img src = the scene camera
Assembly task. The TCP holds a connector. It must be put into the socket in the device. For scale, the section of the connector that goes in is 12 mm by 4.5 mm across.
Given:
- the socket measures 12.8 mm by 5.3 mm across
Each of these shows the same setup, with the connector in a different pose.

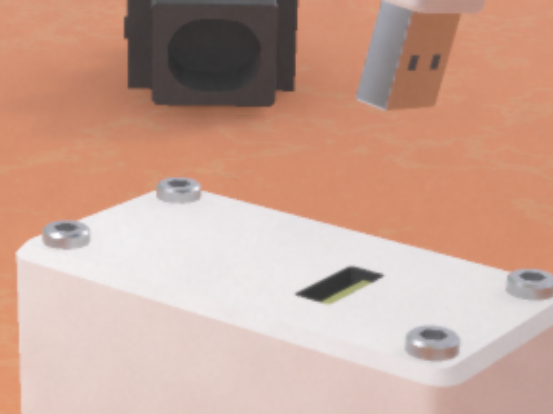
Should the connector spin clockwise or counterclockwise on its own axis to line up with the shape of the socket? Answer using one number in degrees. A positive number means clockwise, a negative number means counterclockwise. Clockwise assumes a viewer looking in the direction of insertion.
0
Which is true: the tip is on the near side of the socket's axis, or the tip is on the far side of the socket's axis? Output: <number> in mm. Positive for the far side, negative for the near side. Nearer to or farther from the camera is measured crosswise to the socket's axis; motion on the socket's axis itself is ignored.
+7.2
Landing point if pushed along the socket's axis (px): [384, 265]
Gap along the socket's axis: 20.6 mm

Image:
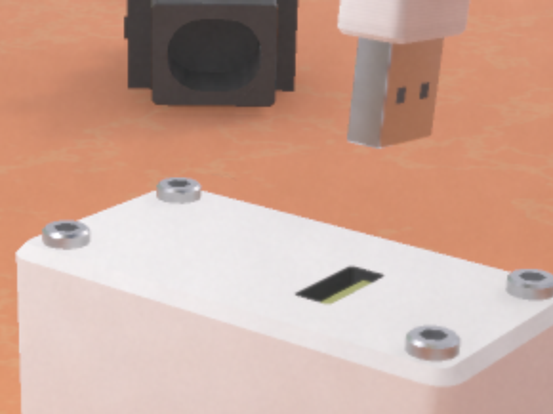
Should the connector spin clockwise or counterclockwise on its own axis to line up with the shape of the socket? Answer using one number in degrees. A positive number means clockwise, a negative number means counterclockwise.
+1
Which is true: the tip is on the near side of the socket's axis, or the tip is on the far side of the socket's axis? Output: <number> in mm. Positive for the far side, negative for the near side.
-2.8
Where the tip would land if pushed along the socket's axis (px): [379, 295]
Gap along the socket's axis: 19.2 mm

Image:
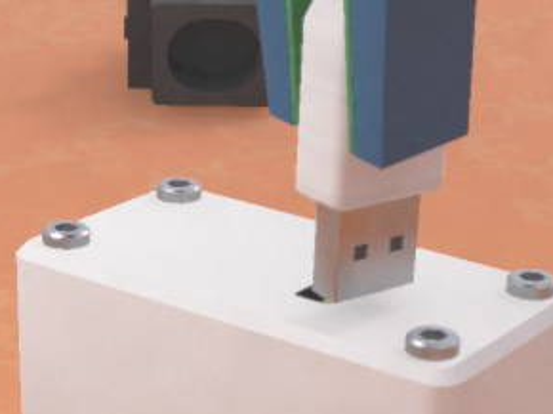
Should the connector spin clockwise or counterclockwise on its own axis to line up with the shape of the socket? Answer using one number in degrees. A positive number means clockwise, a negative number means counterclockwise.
-18
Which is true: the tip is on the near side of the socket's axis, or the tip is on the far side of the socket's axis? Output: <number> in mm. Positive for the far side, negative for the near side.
-6.5
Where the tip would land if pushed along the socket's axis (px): [361, 306]
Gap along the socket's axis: 2.3 mm

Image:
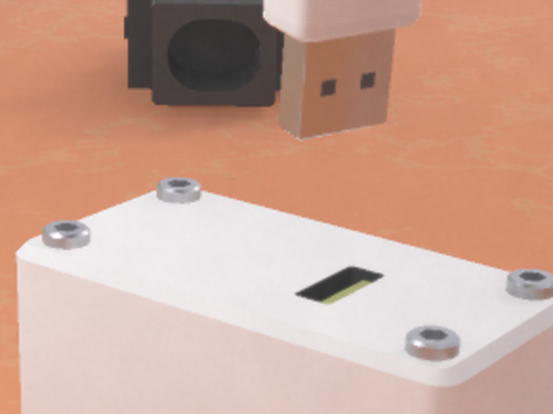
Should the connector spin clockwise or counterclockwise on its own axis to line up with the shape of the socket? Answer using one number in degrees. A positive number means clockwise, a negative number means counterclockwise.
-22
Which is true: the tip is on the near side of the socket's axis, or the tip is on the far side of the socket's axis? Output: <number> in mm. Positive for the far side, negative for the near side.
-5.9
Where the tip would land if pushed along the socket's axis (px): [323, 302]
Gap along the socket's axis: 21.4 mm

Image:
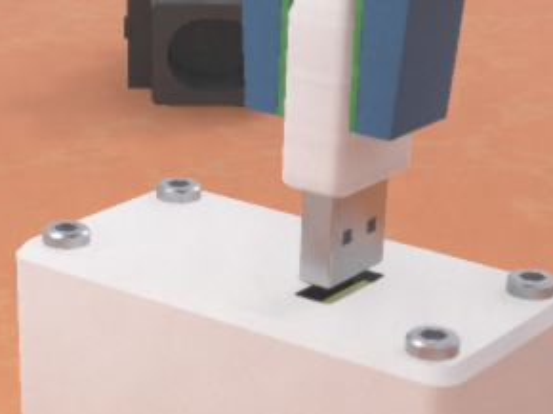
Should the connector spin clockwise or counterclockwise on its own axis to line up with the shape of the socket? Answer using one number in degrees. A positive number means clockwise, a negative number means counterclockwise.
0
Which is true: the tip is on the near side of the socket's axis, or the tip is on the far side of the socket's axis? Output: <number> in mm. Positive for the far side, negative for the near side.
0.0
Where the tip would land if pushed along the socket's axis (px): [340, 284]
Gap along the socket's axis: 1.7 mm
